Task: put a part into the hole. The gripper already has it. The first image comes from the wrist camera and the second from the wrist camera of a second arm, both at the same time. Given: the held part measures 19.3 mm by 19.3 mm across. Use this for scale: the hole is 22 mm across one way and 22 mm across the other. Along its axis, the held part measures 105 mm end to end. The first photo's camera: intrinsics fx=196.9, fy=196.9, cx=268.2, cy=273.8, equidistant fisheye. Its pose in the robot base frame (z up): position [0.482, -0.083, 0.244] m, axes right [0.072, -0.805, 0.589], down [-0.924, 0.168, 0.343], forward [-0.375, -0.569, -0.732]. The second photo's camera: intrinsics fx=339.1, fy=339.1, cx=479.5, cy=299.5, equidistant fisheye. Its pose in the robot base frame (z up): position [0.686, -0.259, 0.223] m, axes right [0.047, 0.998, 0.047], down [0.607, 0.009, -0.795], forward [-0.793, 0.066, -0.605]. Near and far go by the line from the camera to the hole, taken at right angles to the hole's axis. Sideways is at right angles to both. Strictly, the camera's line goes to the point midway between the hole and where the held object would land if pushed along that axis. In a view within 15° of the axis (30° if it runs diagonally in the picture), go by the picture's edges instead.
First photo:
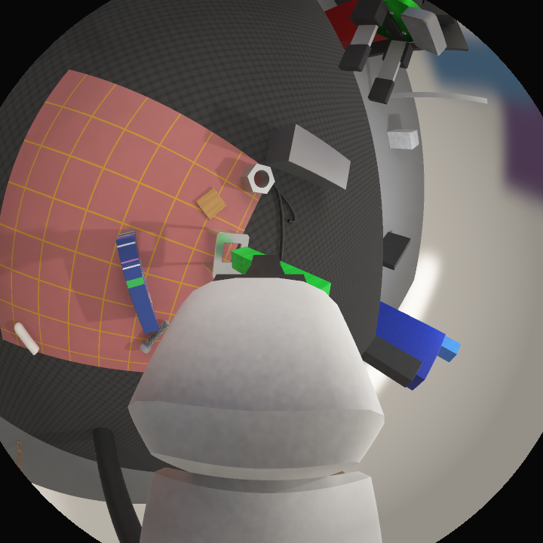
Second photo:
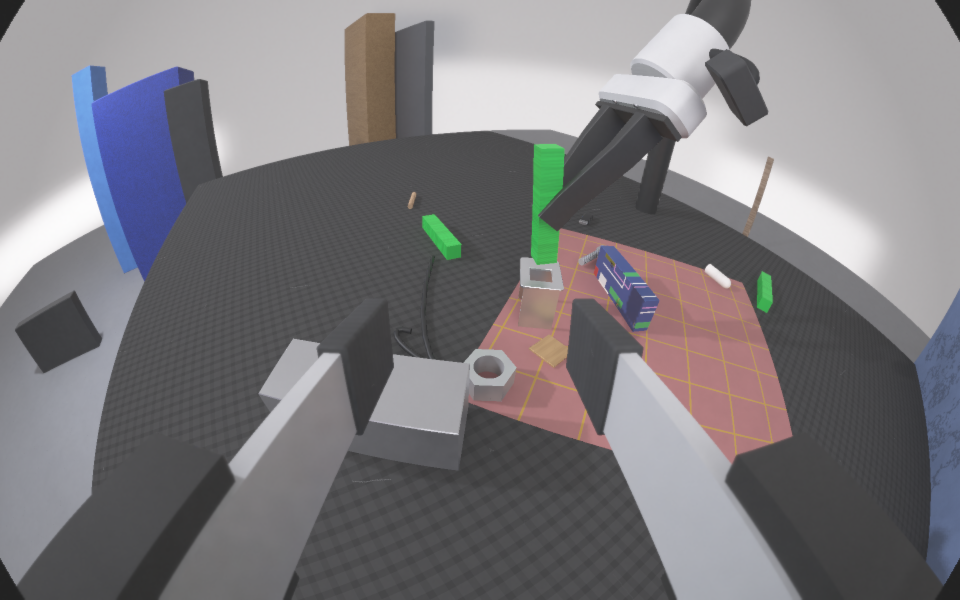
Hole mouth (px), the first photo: (231, 253)
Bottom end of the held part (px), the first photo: (239, 257)
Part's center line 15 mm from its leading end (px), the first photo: (247, 261)
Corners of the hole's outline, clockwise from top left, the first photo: (224, 243), (241, 244), (238, 262), (221, 262)
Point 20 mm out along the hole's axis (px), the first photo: (240, 257)
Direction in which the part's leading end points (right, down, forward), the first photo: [-0.66, -0.34, 0.67]
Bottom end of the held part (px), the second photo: (543, 258)
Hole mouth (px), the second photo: (541, 274)
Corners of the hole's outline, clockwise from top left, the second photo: (529, 267), (551, 269), (553, 282), (530, 279)
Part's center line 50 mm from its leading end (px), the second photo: (546, 208)
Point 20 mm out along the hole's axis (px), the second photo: (544, 256)
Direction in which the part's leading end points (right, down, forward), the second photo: [0.04, 0.80, 0.60]
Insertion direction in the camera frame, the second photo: [-0.05, 0.79, 0.61]
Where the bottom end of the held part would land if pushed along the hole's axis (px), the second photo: (540, 274)
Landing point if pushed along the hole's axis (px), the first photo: (231, 252)
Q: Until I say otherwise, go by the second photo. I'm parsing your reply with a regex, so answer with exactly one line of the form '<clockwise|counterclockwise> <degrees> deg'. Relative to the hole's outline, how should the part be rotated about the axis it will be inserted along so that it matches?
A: clockwise 14 deg
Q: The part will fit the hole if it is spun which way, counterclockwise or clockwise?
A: clockwise
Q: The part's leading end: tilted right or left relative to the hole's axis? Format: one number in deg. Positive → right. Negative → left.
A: +5
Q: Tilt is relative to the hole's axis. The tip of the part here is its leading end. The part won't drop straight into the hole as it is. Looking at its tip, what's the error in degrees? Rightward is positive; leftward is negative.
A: +5°
